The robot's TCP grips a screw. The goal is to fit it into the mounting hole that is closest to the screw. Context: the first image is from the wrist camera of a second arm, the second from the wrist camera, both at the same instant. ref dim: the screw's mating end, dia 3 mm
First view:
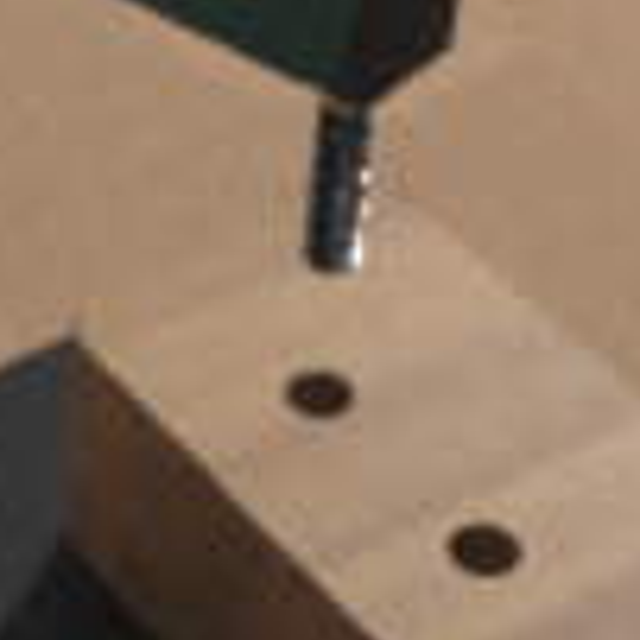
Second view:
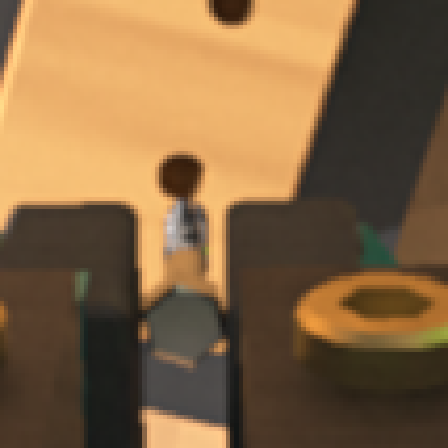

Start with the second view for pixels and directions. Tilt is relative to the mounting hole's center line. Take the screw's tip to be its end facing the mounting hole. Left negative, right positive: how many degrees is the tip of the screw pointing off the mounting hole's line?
3°
